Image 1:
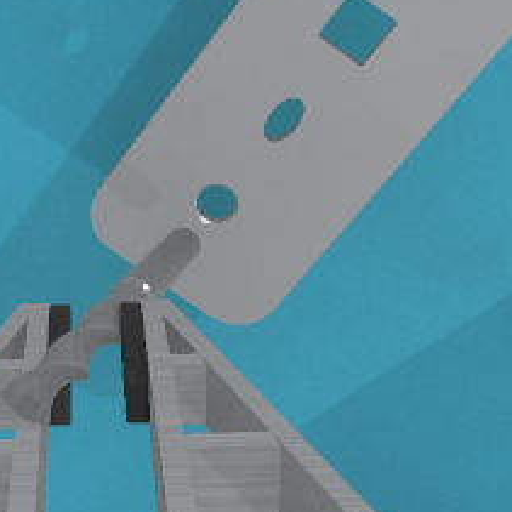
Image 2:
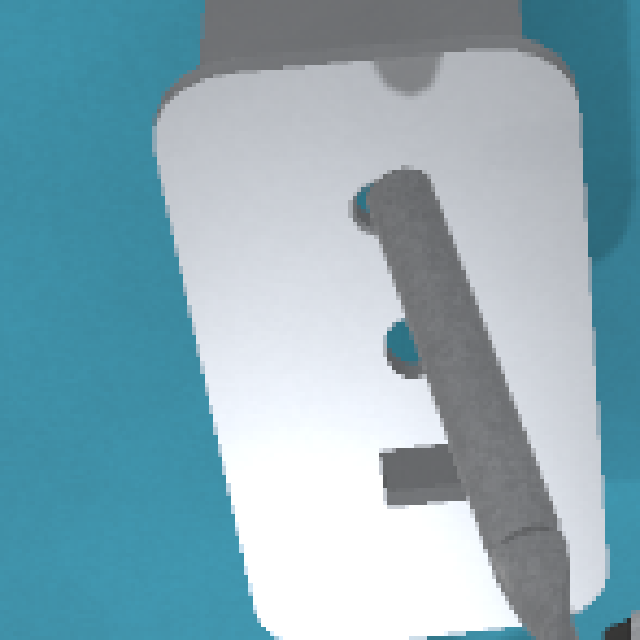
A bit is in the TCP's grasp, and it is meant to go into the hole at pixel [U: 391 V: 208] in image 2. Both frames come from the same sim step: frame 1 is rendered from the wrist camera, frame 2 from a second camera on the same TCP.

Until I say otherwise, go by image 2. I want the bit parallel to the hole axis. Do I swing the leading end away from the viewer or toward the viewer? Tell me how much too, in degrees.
away, 4°
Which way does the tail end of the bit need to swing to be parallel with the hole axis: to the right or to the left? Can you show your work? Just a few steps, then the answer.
Leading end at (397, 187)
30 mm back along its center line: (529, 556)
If it were straight, that would be at (407, 555)
The difference has a component of 123.8 px to the right
At about 17.21 px/mm, that's 123.8 / 17.21 = 7.2 mm
Its tail end leans asin(7.2 / 30) = 14° that way, so its leading end points to the left
=> left
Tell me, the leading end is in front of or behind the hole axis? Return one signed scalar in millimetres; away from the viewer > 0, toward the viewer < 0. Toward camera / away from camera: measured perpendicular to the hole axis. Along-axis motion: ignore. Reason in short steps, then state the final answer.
Image 2: leading end at (397, 187), hole at (391, 208)
Image 1: leading end at (184, 243), hole at (215, 204)
Let g be the gap along the axis, d the offset away from image 2's camera, and s the offset to the right in image 2
s ≈ 0.4 mm
In image 2 it looks -1.4 mm out along the axis: 0.7 g + 0.71 d = -1.4
In image 1 it looks 5.6 mm out along the axis: 0.39 g - 0.75 d - 0.53 s = 5.6
Solving: g = 3.8 mm, d = -5.8 mm
=> -5.8
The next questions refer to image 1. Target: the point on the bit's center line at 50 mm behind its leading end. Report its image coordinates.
(78, 353)
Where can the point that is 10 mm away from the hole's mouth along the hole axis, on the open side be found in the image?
(212, 234)
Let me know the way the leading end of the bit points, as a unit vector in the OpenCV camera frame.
[0.27, -0.17, 0.95]
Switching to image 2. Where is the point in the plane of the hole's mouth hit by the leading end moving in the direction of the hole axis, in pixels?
(396, 149)
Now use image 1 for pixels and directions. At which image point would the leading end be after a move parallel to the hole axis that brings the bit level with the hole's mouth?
(185, 232)
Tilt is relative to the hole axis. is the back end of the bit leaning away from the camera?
no
